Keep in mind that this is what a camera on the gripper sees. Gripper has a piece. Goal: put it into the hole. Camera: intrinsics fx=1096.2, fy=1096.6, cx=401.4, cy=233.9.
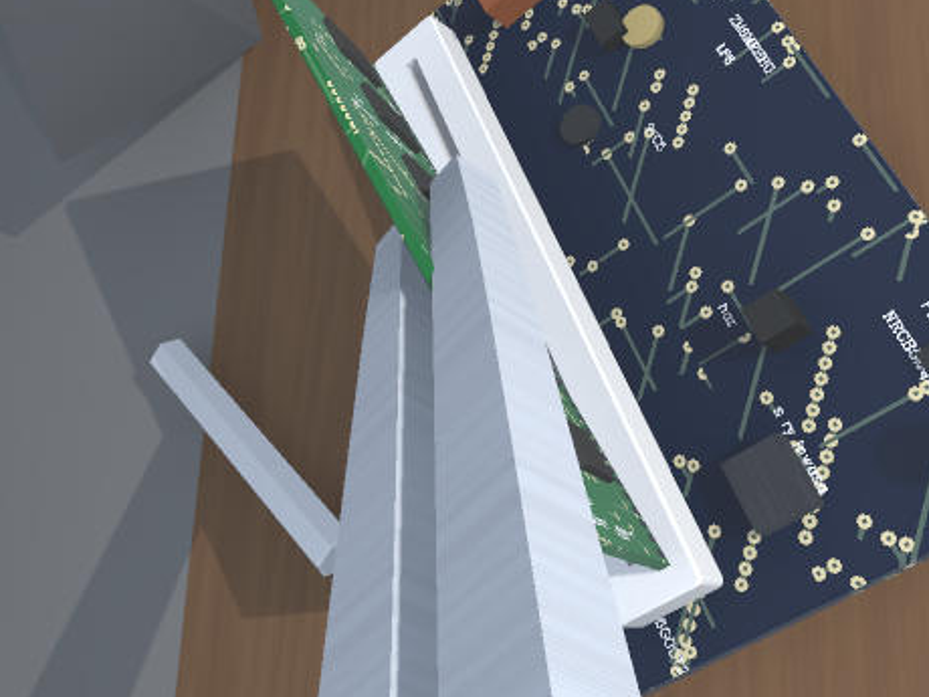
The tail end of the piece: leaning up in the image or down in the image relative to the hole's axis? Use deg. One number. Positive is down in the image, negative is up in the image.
-8

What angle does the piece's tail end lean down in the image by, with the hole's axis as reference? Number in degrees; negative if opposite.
-8

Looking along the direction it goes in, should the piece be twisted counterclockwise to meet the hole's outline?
No.

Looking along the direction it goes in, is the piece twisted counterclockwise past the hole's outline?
Yes.

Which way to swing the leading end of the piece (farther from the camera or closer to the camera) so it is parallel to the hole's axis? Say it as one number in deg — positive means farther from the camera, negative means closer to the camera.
-11

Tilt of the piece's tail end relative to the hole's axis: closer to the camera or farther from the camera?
Closer

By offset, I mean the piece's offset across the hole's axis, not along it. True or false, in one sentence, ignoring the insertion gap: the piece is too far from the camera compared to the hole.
False, it is not too far from the camera.

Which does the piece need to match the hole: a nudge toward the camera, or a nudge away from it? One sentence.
It needs a nudge away from the camera.
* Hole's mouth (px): [506, 274]
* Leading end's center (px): [497, 284]
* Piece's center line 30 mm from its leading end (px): [414, 213]
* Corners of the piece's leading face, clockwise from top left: [373, 83], [381, 77], [661, 548], [650, 555]
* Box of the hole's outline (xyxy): [408, 63, 639, 556]
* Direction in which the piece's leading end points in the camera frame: [0.42, 0.33, 0.85]
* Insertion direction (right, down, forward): [0.62, 0.27, 0.74]
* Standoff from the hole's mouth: 4 mm
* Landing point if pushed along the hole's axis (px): [513, 291]
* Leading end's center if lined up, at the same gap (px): [490, 267]
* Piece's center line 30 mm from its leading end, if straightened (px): [367, 229]
